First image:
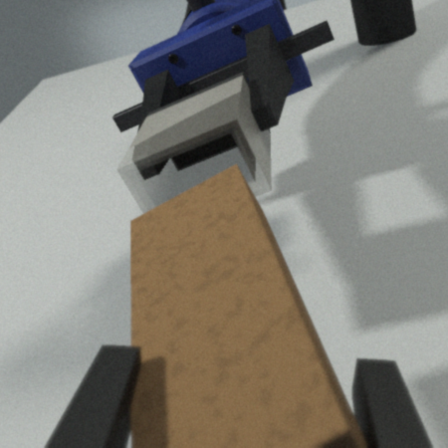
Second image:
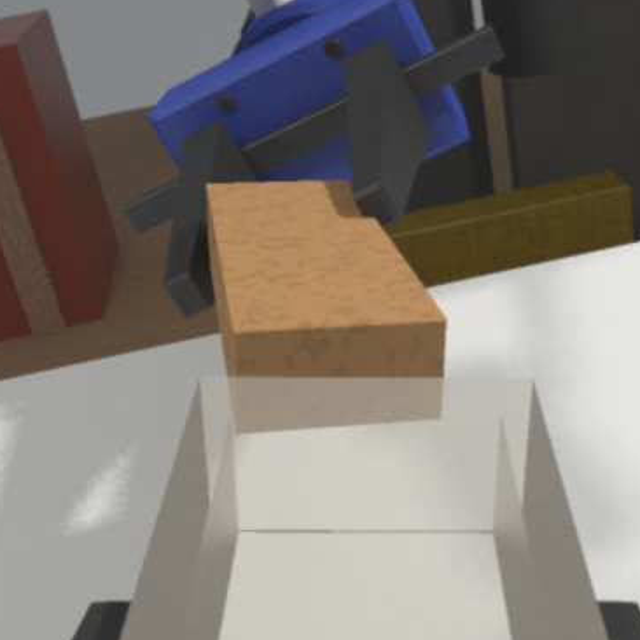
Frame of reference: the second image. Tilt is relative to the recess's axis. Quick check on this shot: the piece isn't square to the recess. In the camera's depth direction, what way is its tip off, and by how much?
Toward the camera, 5°
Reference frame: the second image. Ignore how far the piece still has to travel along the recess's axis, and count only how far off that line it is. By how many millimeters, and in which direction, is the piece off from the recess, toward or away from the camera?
1.0 mm away from the camera
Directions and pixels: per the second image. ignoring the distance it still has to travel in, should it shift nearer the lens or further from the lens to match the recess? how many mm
nearer the lens, 1.0 mm
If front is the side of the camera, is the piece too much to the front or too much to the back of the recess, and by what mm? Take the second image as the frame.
Too much to the back, 1.0 mm.
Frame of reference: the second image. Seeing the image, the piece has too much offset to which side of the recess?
The left
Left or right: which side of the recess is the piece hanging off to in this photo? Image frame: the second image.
left
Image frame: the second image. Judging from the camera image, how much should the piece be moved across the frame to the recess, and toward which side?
3.7 mm toward the right
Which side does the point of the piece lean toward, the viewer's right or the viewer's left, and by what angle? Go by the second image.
The viewer's right, 11°
